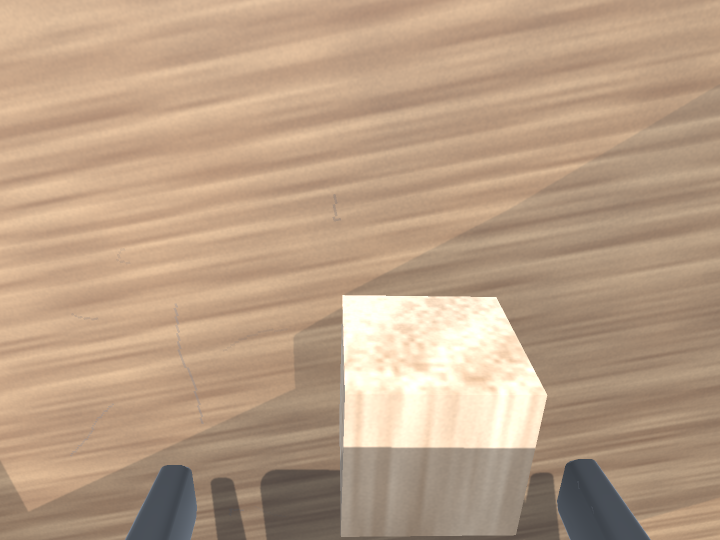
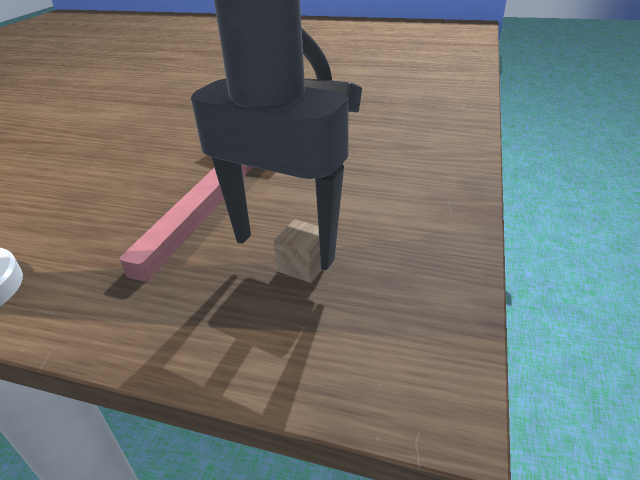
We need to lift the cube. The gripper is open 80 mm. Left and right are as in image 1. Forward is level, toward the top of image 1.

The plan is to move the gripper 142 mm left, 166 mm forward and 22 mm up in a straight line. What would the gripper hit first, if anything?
The cube
